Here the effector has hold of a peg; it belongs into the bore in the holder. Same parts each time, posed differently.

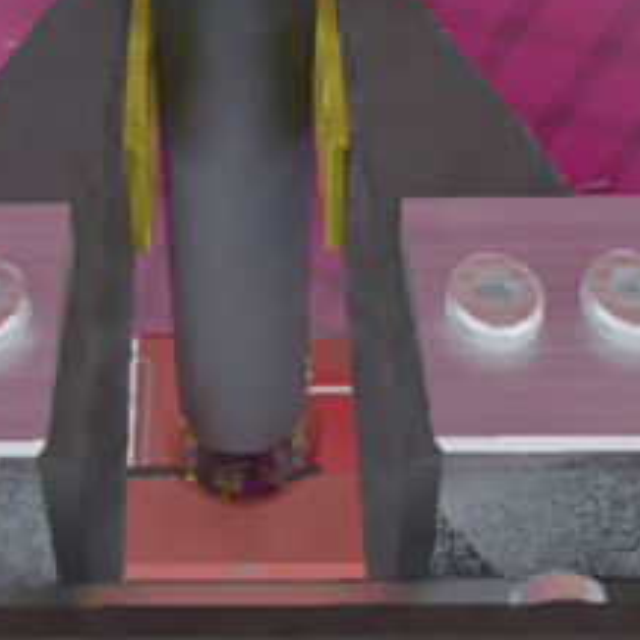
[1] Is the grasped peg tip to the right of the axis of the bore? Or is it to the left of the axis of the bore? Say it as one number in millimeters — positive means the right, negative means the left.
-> 0
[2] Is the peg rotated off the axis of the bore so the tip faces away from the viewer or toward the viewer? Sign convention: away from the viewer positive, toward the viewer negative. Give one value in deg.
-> 0
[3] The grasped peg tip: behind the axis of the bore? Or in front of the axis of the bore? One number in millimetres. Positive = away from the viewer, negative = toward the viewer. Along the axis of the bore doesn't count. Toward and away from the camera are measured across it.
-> 0
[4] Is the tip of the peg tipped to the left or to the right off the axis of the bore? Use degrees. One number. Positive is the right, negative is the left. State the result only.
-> 0
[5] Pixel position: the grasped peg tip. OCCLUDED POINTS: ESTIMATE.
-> [242, 394]
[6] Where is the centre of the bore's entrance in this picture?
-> [243, 428]
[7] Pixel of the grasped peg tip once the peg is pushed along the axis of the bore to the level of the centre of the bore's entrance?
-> [243, 428]

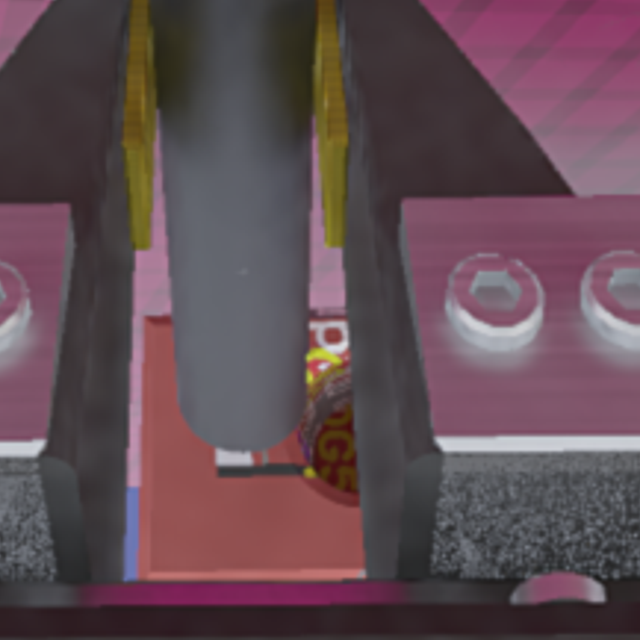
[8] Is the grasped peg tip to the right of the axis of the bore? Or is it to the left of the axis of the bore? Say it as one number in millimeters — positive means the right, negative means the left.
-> -12
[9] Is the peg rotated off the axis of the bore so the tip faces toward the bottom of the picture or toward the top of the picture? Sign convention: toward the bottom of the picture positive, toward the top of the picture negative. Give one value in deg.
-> 19
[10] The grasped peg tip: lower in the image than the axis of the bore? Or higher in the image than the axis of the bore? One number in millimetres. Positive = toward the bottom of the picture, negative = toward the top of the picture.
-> -1
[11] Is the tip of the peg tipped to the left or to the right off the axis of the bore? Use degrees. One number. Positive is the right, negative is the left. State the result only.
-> -6
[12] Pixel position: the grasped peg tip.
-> [242, 394]
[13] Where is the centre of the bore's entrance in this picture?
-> [358, 421]
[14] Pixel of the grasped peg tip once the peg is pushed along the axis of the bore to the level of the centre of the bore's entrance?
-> [254, 417]
